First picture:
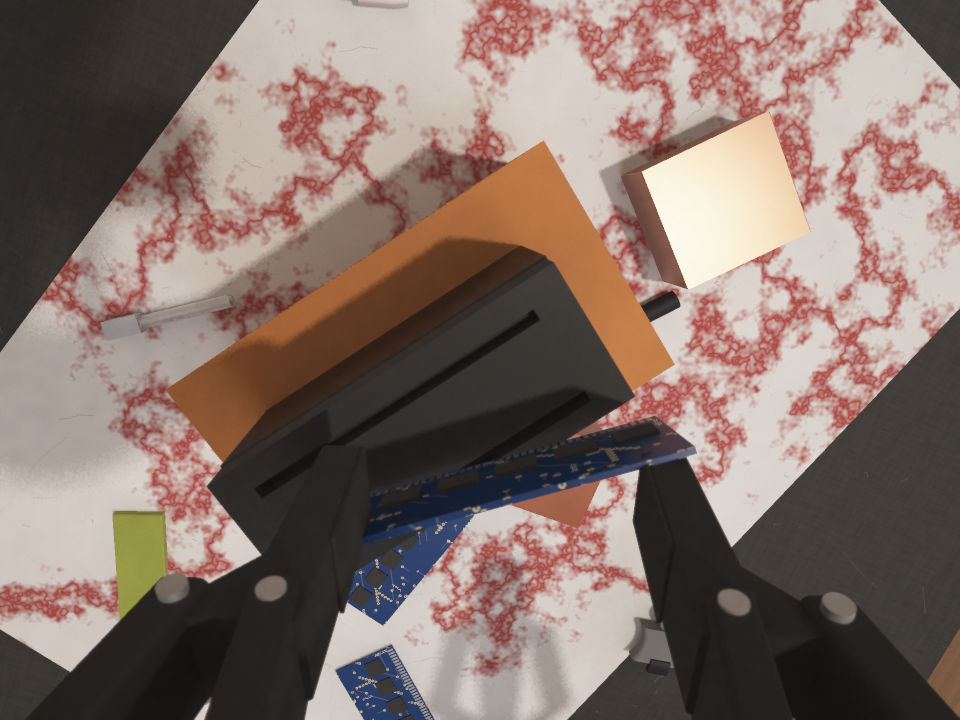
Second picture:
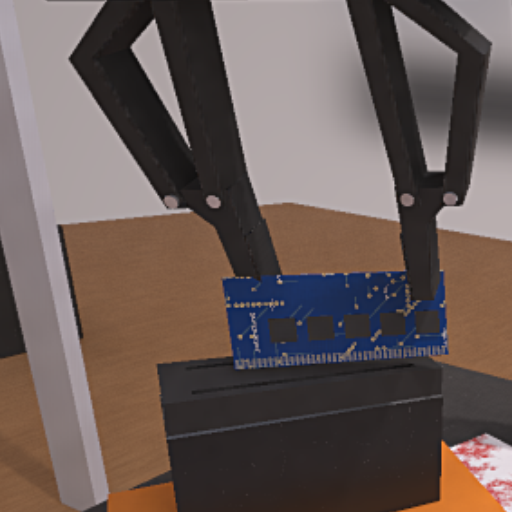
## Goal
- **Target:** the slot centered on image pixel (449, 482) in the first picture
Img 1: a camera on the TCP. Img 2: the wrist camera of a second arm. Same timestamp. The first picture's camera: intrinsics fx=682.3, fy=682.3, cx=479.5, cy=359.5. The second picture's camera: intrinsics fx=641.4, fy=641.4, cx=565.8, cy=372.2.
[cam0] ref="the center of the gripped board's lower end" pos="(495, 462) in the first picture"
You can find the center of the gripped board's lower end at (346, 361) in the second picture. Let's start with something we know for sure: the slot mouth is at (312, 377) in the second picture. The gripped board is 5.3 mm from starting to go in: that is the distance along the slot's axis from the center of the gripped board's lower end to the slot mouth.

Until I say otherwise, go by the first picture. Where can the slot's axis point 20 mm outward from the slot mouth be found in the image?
(451, 516)

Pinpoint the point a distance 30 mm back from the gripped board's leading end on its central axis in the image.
(493, 496)

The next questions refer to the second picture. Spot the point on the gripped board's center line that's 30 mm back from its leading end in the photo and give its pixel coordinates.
(339, 288)

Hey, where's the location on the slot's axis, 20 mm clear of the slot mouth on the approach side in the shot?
(309, 330)

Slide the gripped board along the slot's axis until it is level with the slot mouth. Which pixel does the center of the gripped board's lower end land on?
(346, 373)

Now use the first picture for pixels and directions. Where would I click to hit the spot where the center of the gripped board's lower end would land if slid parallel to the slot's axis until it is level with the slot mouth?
(493, 455)

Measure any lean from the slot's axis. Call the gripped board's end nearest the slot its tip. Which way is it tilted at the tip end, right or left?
right

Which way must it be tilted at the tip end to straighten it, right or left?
left

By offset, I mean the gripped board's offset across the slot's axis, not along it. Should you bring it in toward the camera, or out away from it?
Out away from it

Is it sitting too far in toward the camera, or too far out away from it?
Too far in toward the camera

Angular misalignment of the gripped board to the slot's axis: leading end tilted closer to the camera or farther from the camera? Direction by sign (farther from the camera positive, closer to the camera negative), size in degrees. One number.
8

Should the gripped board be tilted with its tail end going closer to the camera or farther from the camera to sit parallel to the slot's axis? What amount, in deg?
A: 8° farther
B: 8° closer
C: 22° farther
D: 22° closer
A

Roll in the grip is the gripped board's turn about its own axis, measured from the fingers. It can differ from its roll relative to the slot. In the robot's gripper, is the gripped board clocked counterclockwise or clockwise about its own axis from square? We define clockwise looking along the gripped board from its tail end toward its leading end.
Counterclockwise

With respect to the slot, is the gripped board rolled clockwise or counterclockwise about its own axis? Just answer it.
Clockwise

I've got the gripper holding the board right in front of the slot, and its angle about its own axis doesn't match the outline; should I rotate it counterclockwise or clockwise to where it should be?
Rotate it 17° counterclockwise.
